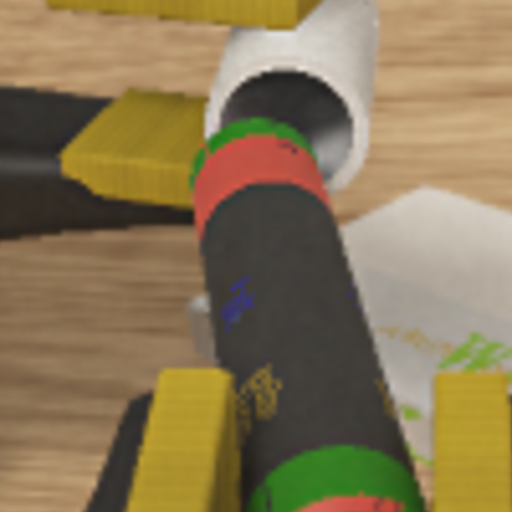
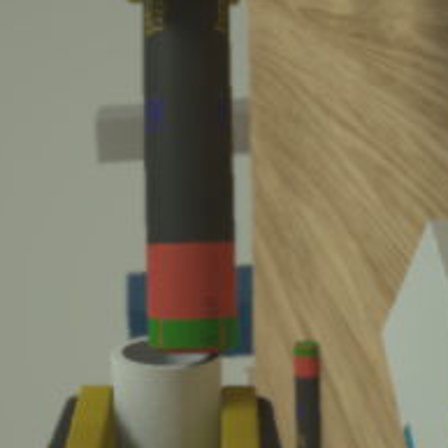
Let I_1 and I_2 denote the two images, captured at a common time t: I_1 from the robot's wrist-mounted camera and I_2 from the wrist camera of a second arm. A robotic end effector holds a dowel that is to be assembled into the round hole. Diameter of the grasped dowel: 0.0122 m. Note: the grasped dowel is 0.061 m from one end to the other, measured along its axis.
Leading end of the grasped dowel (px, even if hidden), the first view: [254, 174]
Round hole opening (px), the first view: [286, 132]
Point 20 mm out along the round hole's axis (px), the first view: [266, 234]
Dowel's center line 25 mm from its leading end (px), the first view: [283, 303]
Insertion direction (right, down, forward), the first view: [-0.01, -0.46, 0.89]
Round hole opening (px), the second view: [166, 350]
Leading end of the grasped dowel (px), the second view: [193, 349]
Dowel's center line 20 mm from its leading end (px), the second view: [189, 203]
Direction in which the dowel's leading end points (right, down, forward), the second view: [0.02, 1.00, 0.06]
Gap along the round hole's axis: 1.2 mm
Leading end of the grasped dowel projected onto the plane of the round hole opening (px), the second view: [193, 357]
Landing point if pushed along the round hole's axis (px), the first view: [255, 169]
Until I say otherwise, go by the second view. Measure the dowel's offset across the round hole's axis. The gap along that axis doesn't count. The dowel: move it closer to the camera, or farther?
Farther
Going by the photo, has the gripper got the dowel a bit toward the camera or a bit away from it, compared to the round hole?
A bit toward the camera, 3.3 mm.
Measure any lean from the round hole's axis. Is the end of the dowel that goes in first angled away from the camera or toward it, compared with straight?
toward
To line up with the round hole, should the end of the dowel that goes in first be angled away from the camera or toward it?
away
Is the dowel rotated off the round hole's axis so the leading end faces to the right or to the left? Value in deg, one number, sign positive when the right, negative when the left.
1
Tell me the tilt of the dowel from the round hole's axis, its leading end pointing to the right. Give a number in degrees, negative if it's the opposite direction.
1
